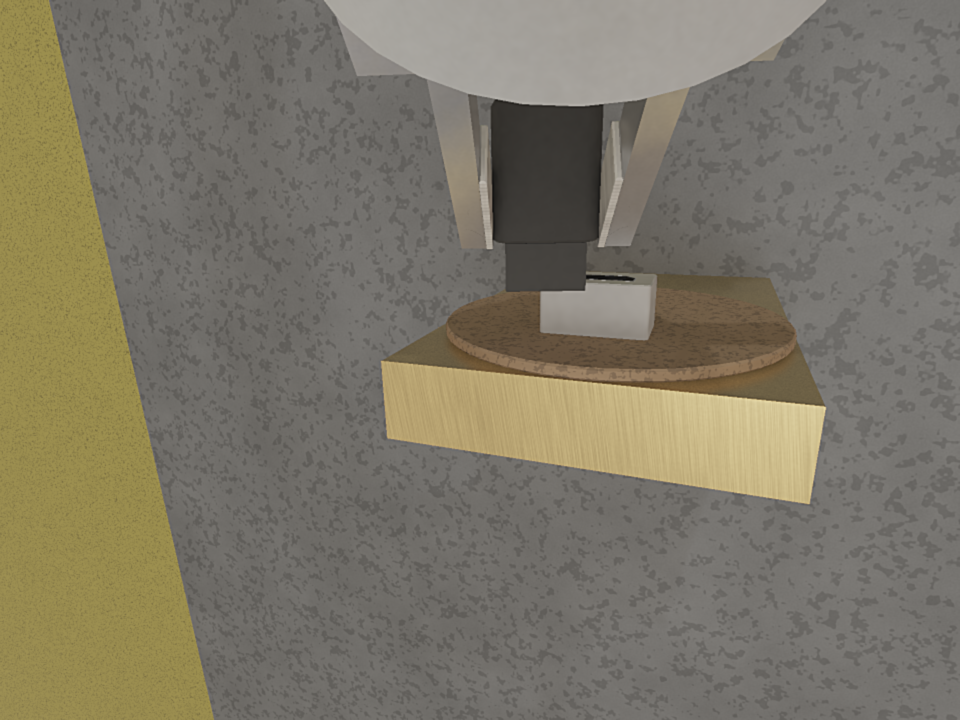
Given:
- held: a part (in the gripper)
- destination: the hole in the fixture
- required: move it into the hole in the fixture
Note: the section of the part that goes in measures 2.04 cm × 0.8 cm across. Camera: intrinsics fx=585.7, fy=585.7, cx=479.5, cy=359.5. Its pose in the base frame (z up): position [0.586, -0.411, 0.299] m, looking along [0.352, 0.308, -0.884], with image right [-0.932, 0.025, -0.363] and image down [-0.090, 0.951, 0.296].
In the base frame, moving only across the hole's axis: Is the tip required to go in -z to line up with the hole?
Yes
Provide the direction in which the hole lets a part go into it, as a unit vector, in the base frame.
[0.00, 1.00, 0.00]
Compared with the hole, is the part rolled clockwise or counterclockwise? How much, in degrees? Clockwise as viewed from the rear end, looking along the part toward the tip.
Counterclockwise, 17.6°
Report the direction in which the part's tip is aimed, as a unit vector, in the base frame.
[0.00, 1.00, 0.00]
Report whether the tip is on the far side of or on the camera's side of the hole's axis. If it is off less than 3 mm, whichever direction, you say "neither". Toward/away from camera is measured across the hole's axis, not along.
Camera's side
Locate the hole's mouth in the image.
(599, 277)
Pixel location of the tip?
(544, 288)
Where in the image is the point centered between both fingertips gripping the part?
(544, 223)
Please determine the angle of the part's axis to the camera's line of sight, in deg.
78.9°
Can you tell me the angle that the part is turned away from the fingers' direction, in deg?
55.3°
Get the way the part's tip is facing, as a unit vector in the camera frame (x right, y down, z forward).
[0.02, 0.95, 0.31]
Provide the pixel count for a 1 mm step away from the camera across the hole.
0.6
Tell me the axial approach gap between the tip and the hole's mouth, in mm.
1 mm
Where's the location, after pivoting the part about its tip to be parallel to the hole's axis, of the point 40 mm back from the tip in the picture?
(546, 125)
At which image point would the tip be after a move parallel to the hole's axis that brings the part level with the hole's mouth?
(544, 293)
